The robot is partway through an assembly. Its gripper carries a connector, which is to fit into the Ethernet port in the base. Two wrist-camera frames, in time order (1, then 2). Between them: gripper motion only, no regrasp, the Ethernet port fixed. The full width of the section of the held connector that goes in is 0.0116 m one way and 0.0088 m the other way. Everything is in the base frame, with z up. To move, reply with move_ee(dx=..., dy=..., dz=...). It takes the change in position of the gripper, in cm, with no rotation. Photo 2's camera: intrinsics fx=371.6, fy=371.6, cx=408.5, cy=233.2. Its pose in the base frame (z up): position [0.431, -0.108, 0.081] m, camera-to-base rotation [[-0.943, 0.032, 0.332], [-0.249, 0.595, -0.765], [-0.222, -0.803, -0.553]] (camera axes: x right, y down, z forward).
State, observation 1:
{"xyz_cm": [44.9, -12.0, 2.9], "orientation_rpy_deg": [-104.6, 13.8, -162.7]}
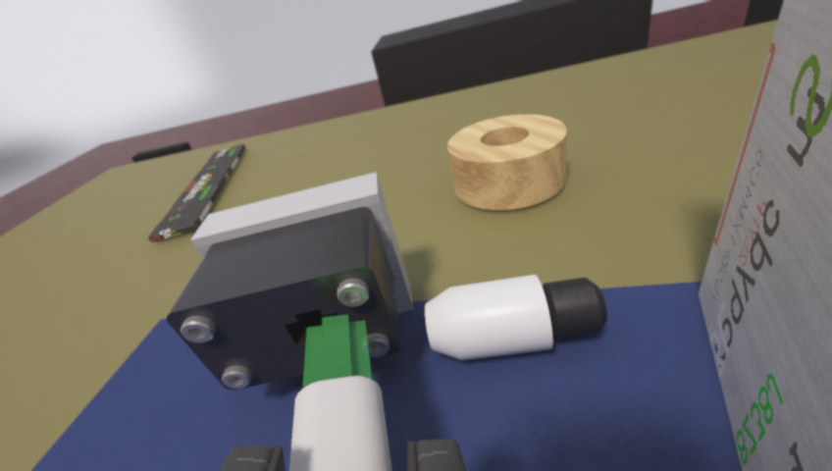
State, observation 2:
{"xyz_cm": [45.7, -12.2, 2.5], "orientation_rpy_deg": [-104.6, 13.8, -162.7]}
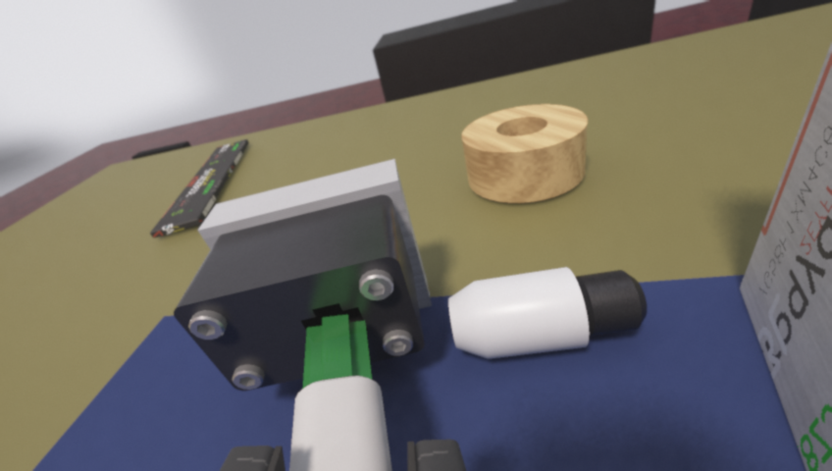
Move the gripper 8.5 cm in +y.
move_ee(dx=0.0, dy=8.5, dz=0.0)
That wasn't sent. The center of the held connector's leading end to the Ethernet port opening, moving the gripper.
move_ee(dx=0.1, dy=-0.1, dz=0.1)
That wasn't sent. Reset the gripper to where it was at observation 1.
move_ee(dx=-0.8, dy=0.2, dz=0.4)
